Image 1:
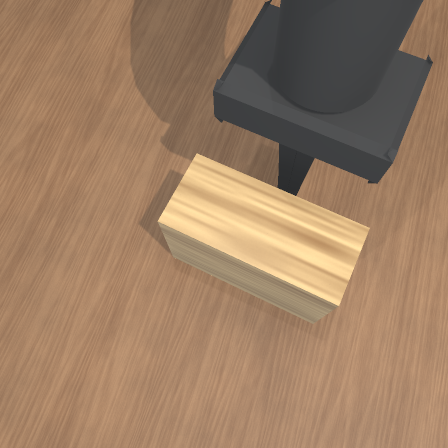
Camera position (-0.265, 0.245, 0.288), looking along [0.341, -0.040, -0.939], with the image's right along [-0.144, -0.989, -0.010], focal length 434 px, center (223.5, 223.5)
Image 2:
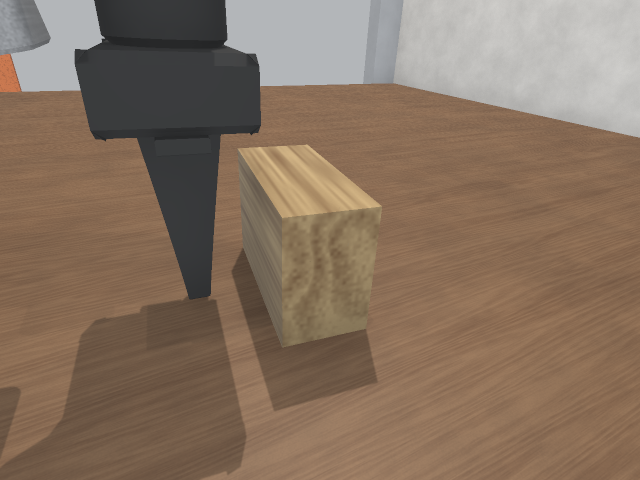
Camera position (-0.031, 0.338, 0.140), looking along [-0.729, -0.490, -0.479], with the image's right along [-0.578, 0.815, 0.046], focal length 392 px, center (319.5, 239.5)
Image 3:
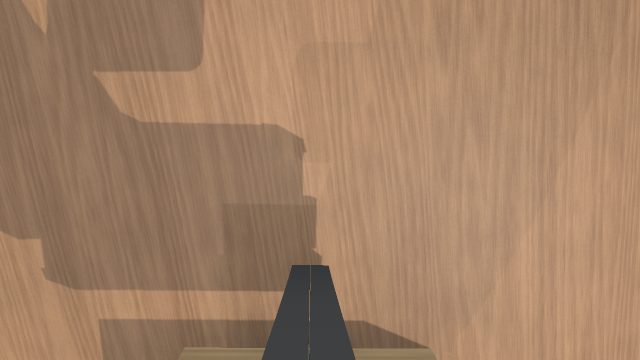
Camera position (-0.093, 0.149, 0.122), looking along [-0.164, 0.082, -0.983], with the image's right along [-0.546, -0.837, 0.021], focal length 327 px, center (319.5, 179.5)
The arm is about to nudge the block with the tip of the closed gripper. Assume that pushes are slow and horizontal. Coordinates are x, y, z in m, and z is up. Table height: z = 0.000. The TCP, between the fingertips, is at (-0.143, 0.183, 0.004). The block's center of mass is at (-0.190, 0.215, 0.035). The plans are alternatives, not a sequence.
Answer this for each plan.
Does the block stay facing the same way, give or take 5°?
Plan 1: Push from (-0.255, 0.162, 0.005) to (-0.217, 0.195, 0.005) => Yes.
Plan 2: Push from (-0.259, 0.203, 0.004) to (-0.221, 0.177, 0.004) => No.
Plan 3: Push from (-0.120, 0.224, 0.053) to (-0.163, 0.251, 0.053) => No.
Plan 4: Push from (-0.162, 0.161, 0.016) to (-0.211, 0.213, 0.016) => No.
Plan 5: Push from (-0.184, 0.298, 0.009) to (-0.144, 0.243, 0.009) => No.
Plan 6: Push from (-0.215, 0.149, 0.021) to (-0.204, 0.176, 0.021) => Yes.
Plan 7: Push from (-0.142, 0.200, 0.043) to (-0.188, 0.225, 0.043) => No.
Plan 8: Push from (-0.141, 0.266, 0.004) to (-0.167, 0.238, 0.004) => Yes.
